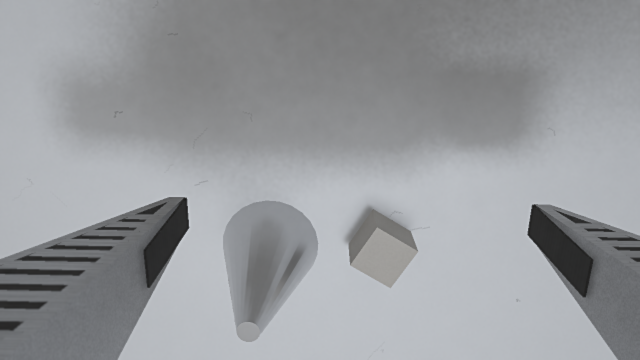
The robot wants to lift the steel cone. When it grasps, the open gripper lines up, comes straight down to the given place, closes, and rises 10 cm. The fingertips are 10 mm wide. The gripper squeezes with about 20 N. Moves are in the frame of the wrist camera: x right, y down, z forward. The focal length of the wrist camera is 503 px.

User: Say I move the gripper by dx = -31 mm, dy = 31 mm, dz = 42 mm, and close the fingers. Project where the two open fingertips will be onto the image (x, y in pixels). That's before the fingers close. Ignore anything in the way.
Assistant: (138, 283) and (406, 289)

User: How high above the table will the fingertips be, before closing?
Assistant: 39 mm

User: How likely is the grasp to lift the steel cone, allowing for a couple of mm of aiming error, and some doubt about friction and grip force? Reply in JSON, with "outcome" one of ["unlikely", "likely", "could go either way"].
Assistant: {"outcome": "likely"}
